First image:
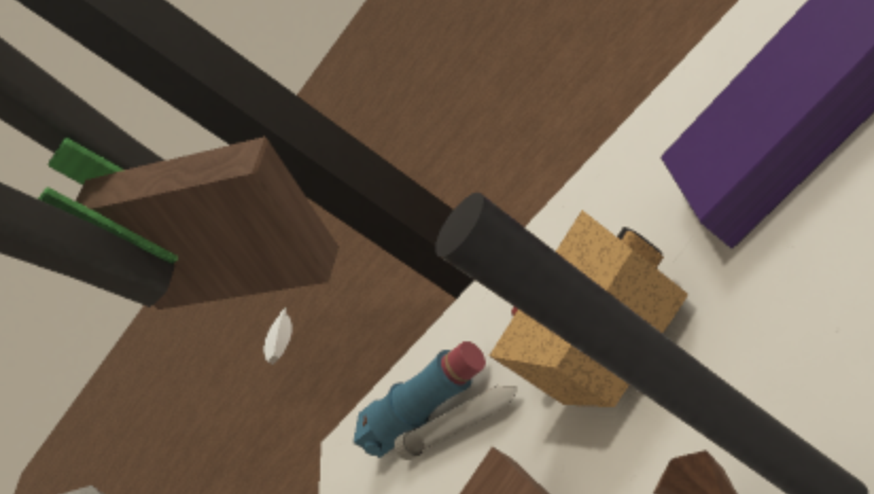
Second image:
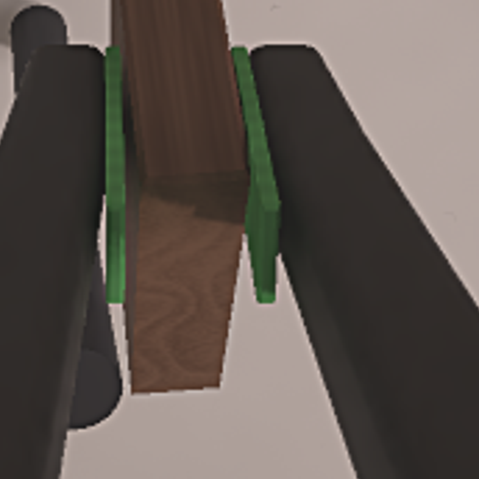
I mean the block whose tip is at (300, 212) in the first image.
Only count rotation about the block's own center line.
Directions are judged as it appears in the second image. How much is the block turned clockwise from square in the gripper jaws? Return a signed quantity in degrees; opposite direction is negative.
-5
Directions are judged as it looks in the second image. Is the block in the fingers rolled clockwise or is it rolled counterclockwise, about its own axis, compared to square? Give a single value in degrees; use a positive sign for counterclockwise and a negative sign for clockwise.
+5
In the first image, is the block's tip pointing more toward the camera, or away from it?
toward
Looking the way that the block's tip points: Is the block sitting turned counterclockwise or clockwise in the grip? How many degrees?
counterclockwise, 5 deg
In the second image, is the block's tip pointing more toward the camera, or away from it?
away
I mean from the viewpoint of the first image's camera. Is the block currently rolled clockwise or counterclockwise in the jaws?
clockwise
